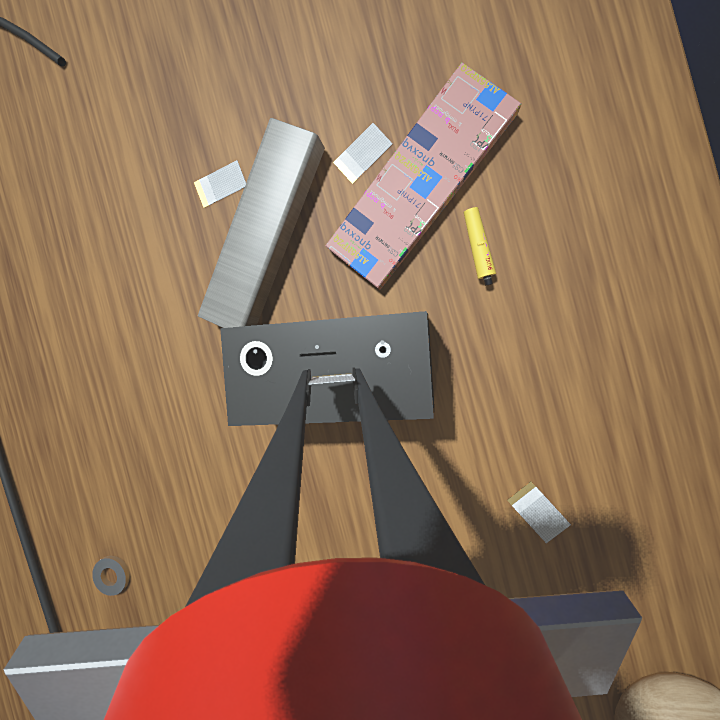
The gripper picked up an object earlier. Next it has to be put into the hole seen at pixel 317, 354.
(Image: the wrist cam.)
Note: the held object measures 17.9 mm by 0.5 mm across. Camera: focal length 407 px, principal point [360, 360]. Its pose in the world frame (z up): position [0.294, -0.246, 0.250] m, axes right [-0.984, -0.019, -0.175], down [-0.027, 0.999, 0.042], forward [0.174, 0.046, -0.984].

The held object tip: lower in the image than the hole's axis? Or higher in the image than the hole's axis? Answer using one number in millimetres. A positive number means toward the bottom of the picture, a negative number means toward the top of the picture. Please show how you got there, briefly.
Tip at [331, 375], hole at [317, 354]
Gap along the axis ≈ 12.6 mm
Pushed straight in, it lands at [337, 373]
Its miss has a component of 19.1 px toward the bottom of the picture
Scale that way ≈ 2.01 px/mm
Offset = 19.1 / 2.01 = 9.5 mm
Final answer: +9.5
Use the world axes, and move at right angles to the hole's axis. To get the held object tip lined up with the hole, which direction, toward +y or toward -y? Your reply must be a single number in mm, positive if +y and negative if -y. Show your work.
Move to the right ≈ -10.3 mm, along [-1.00, -0.02, 0.00]
Move toward the bottom of the picture ≈ -9.5 mm, along [-0.02, 1.00, 0.00]
y: -10.3 × -0.02 + -9.5 × 1.0 = -9.3 mm
Final answer: -9.3
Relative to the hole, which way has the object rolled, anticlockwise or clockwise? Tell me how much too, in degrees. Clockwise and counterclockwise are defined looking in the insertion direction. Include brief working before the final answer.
Across its tip, its midline runs from [312, 377] to [350, 373]
Matched to the hole, that would run from [312, 376] to [350, 374]
So it's rolled about 1° anticlockwise
Final answer: anticlockwise, 1 deg
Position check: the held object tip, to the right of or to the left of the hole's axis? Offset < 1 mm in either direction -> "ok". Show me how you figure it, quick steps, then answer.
Tip at [331, 375], hole at [317, 354]
Gap along the axis ≈ 12.6 mm
Pushed straight in, it lands at [337, 373]
Its miss has a component of 20.2 px to the right
Scale that way ≈ 1.95 px/mm
Offset = 20.2 / 1.95 = 10.4 mm
Final answer: right
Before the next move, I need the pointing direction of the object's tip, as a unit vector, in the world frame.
[0.24, 0.01, -0.97]
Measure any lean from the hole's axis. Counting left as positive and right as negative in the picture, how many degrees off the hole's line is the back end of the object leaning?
-14°
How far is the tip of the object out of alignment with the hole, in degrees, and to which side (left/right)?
14 degrees, left
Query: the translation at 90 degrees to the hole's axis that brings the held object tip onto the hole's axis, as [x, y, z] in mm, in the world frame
[10.5, -9.3, 0.0]
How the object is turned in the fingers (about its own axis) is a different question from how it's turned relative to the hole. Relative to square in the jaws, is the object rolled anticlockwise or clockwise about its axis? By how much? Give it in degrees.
anticlockwise, 3 deg
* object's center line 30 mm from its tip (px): [331, 381]
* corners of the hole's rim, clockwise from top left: [299, 354], [335, 351], [335, 354], [300, 356]
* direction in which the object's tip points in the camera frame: [-0.07, -0.04, 1.00]
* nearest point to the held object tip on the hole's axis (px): [310, 354]
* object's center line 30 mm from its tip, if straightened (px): [313, 381]
